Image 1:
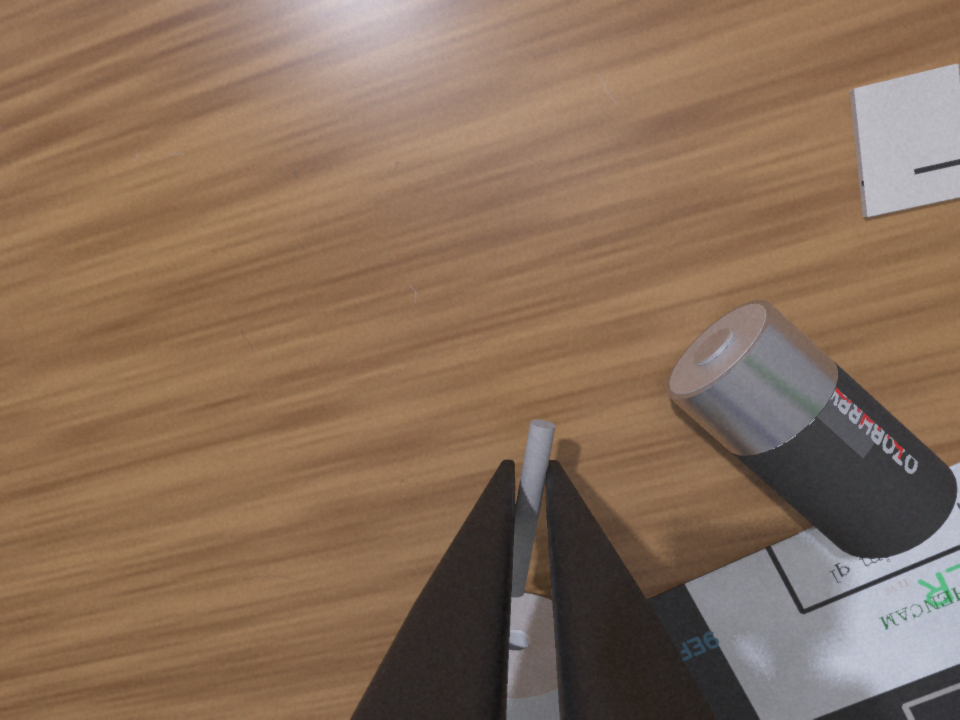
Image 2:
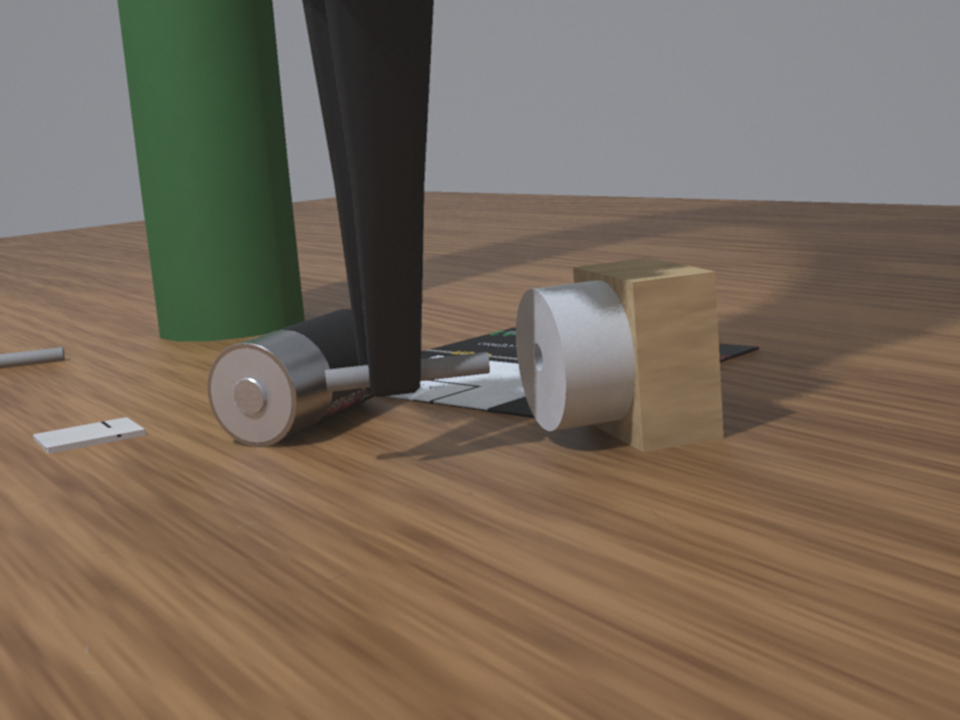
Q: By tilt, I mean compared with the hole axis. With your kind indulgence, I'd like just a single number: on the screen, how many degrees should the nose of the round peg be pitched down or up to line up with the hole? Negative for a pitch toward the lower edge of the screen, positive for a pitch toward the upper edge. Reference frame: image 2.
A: +2°
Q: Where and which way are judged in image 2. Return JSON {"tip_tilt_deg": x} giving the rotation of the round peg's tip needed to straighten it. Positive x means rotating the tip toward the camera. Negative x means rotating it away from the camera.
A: {"tip_tilt_deg": -10}
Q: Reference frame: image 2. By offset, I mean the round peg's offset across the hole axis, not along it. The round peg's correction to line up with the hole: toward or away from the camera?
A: Away
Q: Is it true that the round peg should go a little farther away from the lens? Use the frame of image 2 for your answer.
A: Yes
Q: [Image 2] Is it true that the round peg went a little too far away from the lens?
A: No
